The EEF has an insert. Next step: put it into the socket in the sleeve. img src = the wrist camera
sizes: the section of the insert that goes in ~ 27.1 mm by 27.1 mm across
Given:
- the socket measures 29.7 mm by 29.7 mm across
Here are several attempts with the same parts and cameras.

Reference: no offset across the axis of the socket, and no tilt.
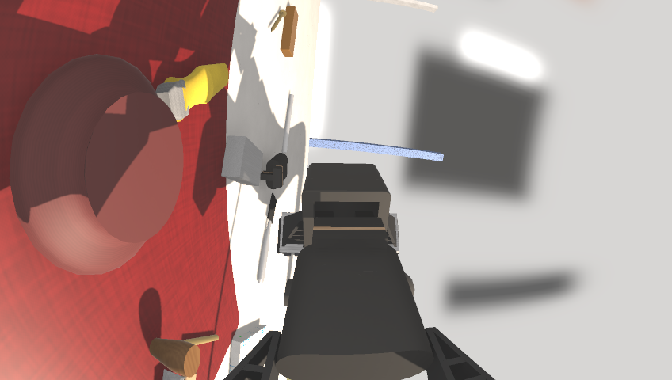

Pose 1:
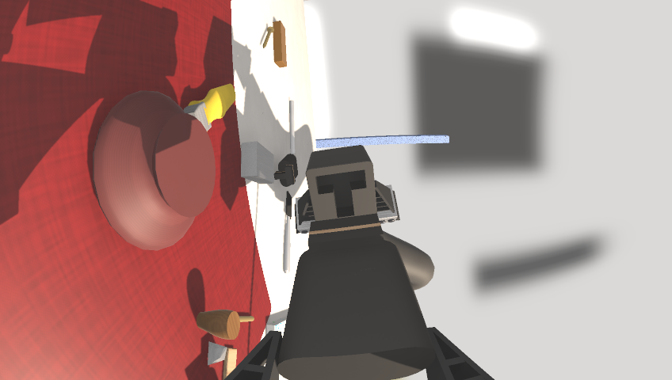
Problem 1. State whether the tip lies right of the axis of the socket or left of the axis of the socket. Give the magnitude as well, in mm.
left, 0.2 mm

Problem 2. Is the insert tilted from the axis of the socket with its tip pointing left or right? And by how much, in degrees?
0 deg

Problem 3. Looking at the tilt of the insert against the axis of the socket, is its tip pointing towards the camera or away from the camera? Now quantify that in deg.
0 deg

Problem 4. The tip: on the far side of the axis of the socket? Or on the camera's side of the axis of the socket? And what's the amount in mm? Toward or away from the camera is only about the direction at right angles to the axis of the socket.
camera's side, 0.3 mm

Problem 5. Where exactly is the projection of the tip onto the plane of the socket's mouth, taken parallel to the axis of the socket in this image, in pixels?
(342, 195)

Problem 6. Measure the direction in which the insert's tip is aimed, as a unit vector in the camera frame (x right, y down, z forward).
[0.03, -0.41, 0.91]

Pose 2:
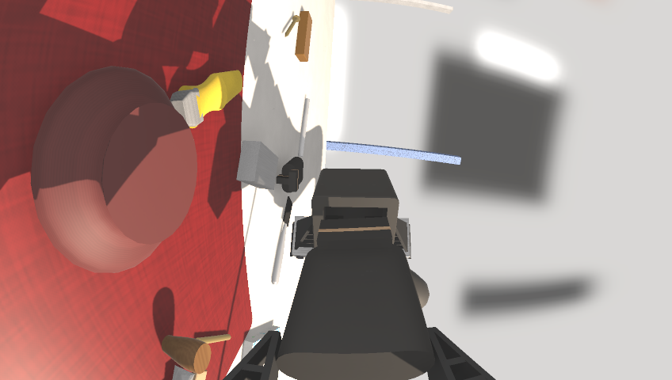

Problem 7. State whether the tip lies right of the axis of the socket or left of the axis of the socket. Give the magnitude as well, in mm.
right, 0.3 mm

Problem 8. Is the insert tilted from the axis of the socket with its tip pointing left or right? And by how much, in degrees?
0 deg

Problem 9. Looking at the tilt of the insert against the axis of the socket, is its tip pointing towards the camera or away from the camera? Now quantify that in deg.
0 deg

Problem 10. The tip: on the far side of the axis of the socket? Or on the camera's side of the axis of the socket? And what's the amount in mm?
camera's side, 2.5 mm

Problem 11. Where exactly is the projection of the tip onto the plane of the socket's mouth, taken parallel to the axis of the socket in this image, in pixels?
(354, 230)

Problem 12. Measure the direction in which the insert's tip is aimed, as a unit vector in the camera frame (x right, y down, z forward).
[0.09, -0.40, 0.91]

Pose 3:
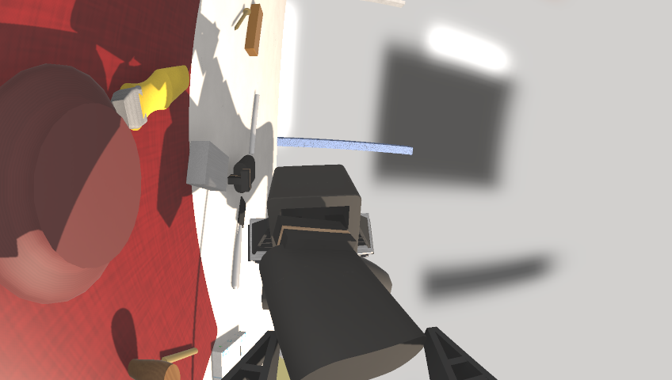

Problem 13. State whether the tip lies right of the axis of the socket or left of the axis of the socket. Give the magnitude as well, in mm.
left, 6.6 mm

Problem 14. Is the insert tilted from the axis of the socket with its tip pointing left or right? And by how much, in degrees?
left, 16 deg

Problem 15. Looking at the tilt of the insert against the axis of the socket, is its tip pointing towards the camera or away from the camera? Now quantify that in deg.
towards, 2 deg

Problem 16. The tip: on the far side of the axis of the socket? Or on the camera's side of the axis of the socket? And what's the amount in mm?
camera's side, 1.3 mm

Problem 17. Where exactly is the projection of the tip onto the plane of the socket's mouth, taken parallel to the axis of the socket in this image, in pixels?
(300, 235)

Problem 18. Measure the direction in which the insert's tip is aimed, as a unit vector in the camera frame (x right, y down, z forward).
[-0.37, -0.41, 0.83]

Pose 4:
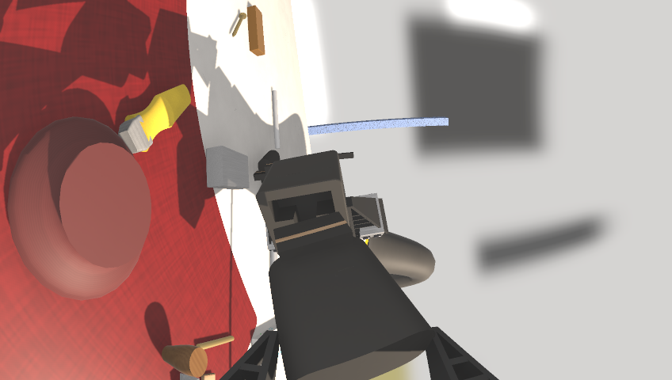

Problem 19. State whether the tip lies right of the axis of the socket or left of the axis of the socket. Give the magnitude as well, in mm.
right, 3.4 mm

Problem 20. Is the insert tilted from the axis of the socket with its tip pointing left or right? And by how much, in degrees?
left, 16 deg

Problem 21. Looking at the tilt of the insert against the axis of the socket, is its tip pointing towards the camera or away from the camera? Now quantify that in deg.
away, 5 deg

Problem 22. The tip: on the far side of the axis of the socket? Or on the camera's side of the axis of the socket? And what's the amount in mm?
far side, 0.4 mm

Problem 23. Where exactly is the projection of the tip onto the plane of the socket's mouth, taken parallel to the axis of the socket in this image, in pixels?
(313, 224)

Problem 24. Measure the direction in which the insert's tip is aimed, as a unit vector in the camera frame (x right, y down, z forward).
[-0.28, -0.40, 0.87]

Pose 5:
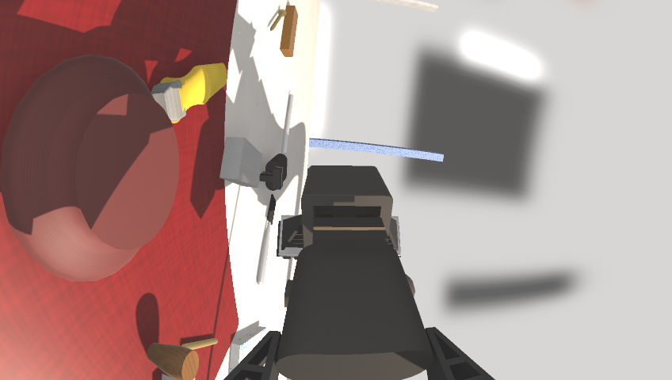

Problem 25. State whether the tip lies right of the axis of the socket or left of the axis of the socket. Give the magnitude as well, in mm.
0.0 mm

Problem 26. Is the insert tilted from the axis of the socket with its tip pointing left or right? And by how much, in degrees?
0 deg

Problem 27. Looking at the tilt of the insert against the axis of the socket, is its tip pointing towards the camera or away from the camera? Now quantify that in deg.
0 deg

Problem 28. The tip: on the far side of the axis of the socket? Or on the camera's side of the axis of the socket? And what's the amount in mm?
camera's side, 0.1 mm

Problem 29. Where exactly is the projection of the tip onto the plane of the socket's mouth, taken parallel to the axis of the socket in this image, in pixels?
(346, 234)

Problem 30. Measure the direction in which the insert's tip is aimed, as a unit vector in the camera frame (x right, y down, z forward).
[0.03, -0.41, 0.91]

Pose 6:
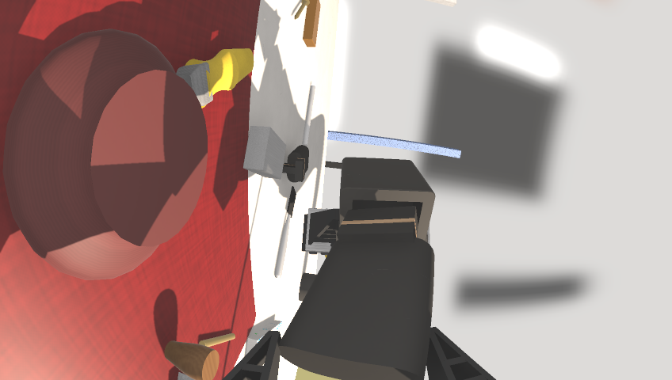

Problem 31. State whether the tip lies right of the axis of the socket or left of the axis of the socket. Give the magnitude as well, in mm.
right, 0.8 mm

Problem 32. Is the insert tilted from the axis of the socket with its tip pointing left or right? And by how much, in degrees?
right, 17 deg

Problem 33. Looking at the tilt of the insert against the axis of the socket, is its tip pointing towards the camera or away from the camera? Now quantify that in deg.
towards, 2 deg

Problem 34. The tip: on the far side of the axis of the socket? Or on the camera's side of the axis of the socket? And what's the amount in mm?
camera's side, 1.8 mm

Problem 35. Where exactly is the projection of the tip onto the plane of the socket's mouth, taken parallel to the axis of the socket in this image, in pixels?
(385, 227)

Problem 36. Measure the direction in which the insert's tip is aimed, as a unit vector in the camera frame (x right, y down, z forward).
[0.35, -0.52, 0.78]

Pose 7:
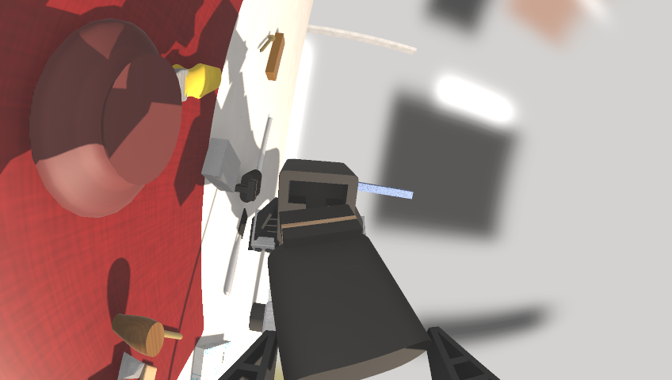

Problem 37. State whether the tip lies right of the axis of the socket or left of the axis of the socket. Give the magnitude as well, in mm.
left, 2.5 mm

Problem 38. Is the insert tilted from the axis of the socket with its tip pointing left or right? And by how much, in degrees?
left, 9 deg

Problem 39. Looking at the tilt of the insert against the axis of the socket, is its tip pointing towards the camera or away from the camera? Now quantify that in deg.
towards, 17 deg

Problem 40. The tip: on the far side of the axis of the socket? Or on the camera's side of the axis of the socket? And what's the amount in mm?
far side, 0.2 mm

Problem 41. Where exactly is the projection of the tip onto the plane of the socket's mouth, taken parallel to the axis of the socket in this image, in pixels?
(311, 211)

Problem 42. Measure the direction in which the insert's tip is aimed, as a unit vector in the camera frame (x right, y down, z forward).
[-0.26, -0.52, 0.82]
